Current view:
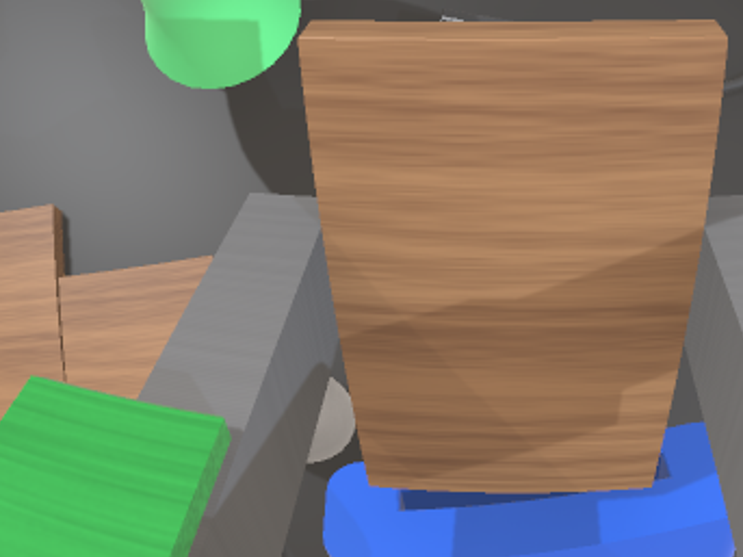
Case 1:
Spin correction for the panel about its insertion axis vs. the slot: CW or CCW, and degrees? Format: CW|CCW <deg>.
CCW 7
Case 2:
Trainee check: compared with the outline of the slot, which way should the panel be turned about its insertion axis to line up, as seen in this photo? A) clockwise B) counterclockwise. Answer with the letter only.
B
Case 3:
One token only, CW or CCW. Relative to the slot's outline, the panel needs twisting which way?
CCW
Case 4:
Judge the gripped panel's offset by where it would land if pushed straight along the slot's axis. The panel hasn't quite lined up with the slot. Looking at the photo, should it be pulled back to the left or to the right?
It should be pulled back to the right.
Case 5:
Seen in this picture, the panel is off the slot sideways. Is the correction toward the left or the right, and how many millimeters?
Toward the right, 4.5 mm
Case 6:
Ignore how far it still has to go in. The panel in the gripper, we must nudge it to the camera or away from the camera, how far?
Away from the camera, 2.5 mm.
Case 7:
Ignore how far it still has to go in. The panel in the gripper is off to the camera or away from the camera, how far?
To the camera, 2.5 mm.
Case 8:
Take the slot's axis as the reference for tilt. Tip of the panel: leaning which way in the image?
Left
